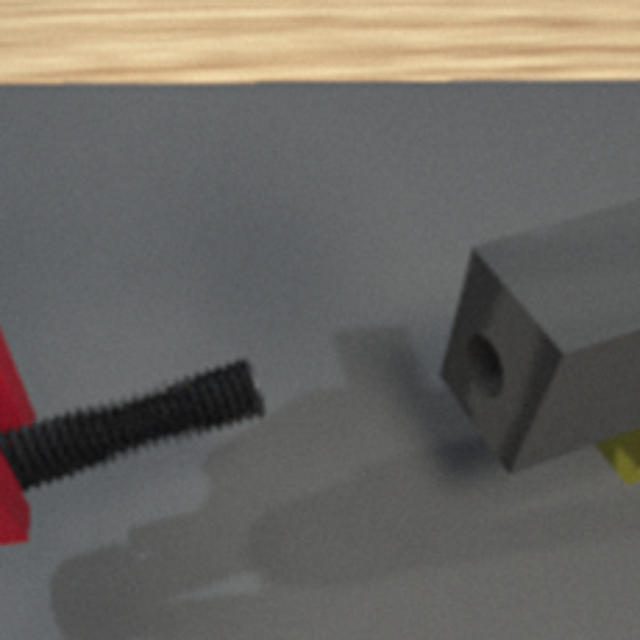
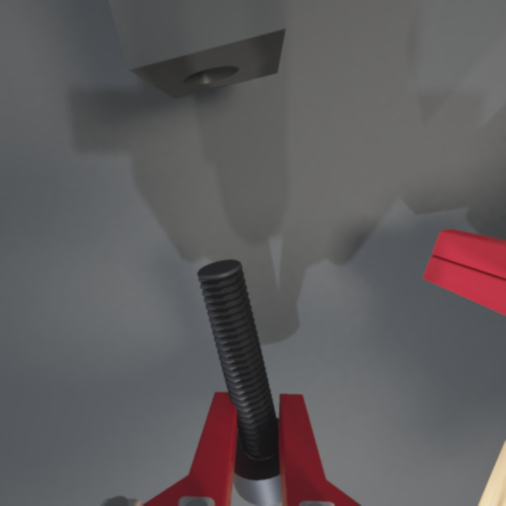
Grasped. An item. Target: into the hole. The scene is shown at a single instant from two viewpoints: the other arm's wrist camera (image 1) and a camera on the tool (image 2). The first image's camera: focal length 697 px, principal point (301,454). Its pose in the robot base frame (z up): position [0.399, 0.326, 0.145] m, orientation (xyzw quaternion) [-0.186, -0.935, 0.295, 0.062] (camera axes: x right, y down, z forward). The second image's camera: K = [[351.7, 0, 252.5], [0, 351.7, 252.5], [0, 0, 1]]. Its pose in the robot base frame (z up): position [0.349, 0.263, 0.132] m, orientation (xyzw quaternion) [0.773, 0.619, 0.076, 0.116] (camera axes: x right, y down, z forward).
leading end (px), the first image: (255,387)
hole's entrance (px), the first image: (484,366)
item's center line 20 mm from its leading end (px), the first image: (148,419)
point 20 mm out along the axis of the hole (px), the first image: (392,396)
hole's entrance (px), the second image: (211,75)
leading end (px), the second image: (218,267)
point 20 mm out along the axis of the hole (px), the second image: (231,163)
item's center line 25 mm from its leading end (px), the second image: (239,351)
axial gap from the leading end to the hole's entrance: 0.044 m
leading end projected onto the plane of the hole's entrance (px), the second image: (169,82)
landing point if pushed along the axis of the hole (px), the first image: (465,322)

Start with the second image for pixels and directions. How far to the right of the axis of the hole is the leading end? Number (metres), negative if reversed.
-0.009

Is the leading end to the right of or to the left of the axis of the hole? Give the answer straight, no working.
left

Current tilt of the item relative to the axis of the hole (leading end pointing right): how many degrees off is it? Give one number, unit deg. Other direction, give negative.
1.0

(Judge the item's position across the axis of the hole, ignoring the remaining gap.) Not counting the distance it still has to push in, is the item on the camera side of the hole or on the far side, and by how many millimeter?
On the camera side, 3 mm.
